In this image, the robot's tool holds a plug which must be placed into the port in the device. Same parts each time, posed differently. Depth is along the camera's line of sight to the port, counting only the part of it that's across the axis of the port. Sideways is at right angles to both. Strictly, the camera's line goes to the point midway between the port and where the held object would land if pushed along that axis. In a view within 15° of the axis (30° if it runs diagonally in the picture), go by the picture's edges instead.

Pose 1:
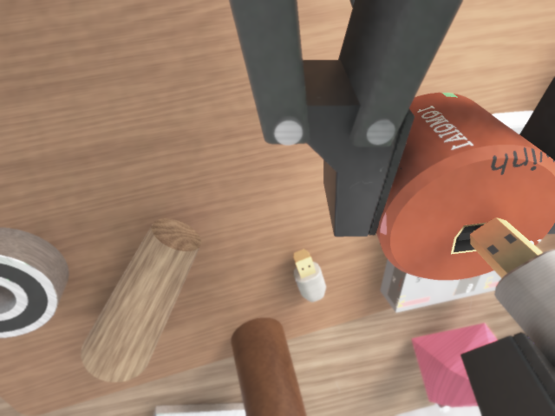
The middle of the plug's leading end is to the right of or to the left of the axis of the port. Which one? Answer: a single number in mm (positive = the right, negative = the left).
+2.5
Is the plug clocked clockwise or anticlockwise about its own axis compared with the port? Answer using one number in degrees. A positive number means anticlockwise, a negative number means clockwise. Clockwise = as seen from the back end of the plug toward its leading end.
+34.7
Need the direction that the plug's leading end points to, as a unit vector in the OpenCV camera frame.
[-0.14, -0.59, 0.80]

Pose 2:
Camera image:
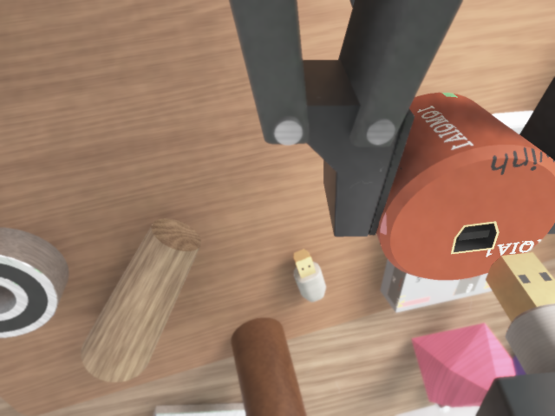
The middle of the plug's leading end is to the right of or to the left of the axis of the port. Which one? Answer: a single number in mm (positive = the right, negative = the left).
+2.2
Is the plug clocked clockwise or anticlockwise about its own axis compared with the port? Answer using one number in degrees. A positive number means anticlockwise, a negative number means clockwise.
0.0
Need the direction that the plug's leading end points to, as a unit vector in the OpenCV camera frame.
[-0.02, -0.66, 0.75]

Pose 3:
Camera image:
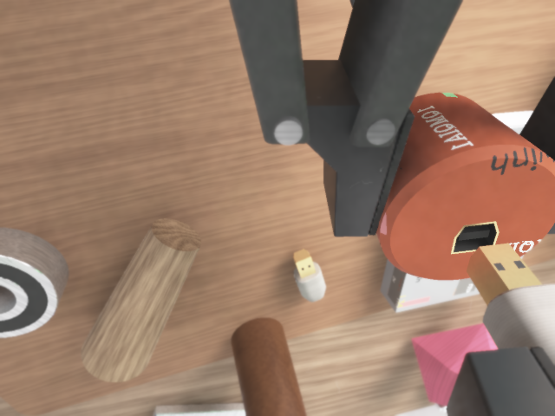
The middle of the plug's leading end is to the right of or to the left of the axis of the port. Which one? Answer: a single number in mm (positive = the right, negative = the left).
0.0
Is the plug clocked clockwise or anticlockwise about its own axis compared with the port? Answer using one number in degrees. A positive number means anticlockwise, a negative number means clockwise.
0.0
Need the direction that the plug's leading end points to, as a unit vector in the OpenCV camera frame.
[-0.01, -0.62, 0.79]

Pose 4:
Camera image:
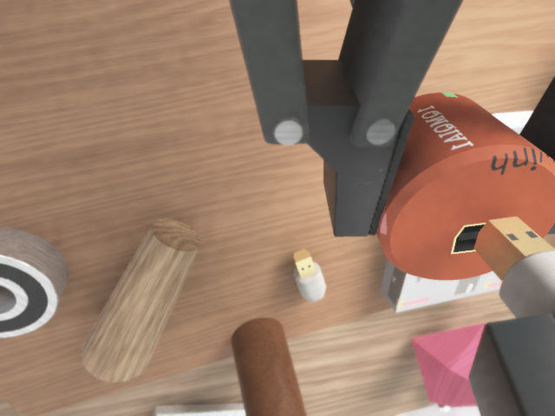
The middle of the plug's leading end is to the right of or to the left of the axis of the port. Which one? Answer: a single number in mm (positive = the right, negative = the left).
+3.9
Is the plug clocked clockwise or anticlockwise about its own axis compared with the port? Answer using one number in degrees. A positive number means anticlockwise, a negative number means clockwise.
-3.7
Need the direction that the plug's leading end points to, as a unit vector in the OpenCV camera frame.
[-0.07, -0.56, 0.82]

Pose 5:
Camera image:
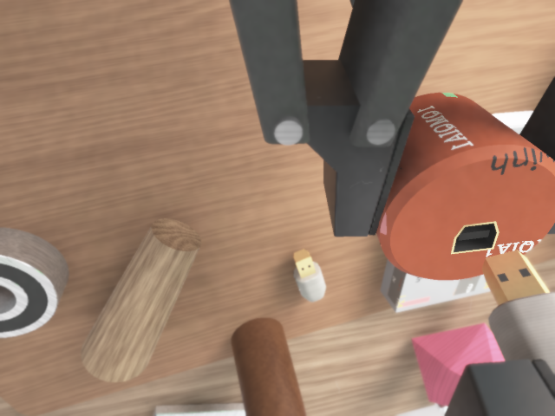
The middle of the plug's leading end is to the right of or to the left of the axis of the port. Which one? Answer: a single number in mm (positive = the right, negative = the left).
+1.3
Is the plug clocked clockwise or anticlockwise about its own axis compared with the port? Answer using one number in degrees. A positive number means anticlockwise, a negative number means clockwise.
+20.6
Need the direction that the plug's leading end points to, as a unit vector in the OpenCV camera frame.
[0.12, -0.60, 0.79]

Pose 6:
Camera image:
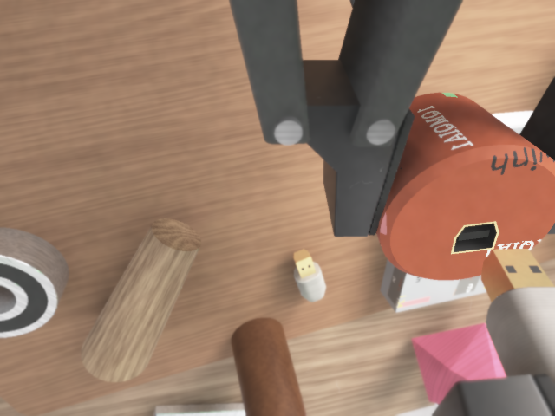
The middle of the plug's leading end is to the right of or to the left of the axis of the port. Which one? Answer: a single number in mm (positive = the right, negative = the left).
+1.8
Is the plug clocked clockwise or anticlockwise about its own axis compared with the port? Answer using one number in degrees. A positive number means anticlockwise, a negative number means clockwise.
+1.8
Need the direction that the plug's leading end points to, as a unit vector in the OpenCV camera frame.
[0.20, -0.52, 0.83]

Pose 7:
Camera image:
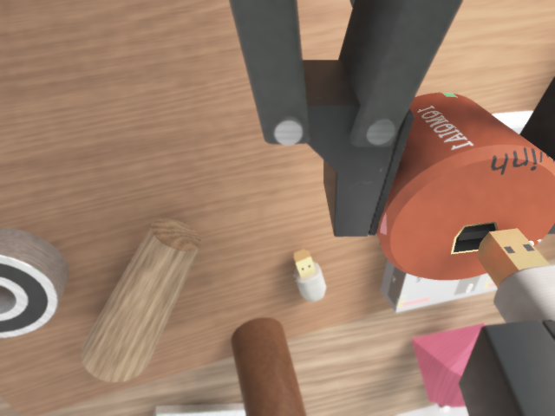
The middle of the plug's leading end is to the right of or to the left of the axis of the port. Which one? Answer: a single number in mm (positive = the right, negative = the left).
+3.1
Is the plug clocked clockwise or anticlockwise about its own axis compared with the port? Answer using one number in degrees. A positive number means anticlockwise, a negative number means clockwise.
0.0
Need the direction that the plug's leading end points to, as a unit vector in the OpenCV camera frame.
[-0.01, -0.61, 0.79]

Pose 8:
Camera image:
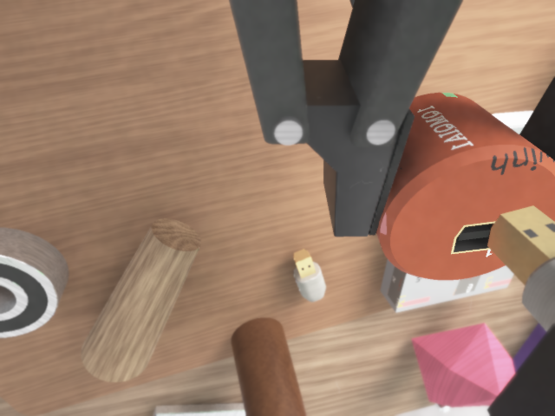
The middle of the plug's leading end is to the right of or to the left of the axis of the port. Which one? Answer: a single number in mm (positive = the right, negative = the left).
+6.5
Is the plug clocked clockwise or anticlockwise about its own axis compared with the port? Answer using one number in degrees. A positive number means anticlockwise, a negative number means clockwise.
+4.1
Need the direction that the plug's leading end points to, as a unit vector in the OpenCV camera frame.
[-0.12, -0.58, 0.80]
